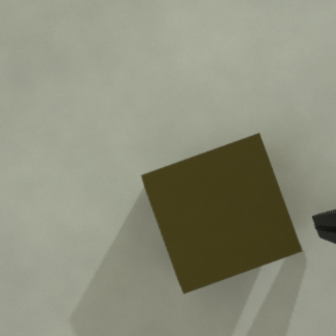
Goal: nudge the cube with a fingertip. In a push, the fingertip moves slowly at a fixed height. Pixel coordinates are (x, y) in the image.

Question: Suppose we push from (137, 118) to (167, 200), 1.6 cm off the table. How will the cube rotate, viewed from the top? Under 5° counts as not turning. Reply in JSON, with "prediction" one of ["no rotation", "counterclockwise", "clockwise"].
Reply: {"prediction": "counterclockwise"}
